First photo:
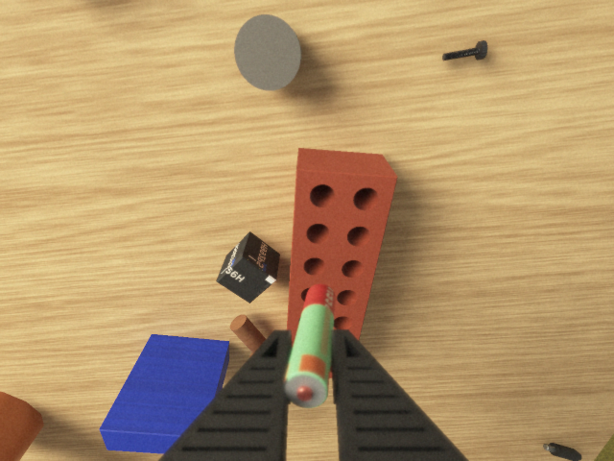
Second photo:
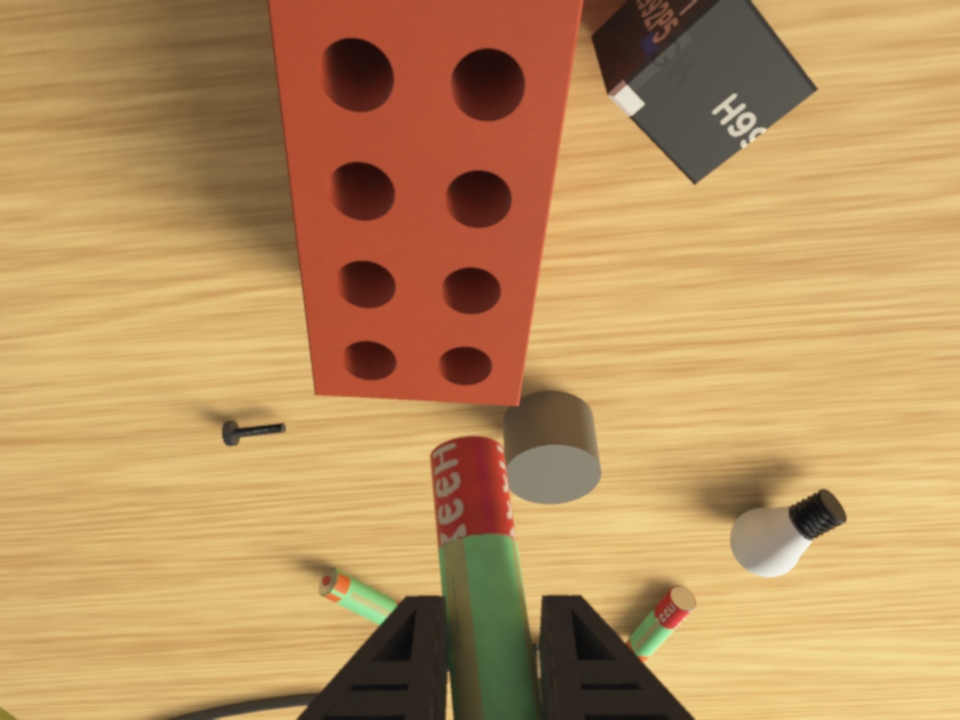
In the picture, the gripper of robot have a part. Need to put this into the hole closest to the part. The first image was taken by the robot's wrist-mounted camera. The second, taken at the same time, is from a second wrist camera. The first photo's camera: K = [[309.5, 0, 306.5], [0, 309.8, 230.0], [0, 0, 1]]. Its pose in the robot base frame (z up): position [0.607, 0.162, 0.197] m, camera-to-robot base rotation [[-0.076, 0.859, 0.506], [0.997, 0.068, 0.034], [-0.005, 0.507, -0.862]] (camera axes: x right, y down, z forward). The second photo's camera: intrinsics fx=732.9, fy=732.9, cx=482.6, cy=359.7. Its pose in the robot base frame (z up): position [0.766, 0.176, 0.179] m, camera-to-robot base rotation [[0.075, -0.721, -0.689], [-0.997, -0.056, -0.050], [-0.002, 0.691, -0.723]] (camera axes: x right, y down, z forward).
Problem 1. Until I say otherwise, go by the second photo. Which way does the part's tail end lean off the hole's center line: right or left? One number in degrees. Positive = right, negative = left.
+7
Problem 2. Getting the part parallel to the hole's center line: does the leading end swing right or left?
Right
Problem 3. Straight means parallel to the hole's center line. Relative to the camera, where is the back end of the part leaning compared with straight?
Away from the camera
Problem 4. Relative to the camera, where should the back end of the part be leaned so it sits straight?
Toward the camera
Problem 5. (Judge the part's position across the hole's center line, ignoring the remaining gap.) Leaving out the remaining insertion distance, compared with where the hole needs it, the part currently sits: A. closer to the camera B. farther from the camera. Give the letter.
A
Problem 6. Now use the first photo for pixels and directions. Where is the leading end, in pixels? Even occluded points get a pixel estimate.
(321, 296)
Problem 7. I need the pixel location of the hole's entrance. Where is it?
(318, 233)
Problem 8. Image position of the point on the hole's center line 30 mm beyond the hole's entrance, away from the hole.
(320, 273)
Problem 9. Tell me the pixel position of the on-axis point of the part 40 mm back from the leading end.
(307, 378)
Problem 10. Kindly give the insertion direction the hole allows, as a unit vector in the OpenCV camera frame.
[0.01, -0.51, 0.86]
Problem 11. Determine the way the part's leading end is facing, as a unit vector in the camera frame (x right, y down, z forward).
[0.13, -0.29, 0.95]
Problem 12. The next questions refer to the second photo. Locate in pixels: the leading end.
(466, 451)
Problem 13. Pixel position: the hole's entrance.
(471, 291)
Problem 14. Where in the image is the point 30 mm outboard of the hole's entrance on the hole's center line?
(468, 412)
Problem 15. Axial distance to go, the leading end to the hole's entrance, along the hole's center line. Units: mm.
39.9 mm
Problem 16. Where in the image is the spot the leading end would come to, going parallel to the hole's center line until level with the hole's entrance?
(470, 280)
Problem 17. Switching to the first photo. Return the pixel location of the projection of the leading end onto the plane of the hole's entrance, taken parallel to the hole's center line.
(318, 238)
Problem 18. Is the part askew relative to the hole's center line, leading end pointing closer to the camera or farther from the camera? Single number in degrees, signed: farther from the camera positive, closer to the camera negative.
+14
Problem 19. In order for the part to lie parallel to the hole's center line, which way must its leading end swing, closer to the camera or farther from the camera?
Closer
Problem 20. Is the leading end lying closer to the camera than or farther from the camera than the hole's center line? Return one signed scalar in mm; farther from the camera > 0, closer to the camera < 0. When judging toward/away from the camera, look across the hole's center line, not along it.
+2.6
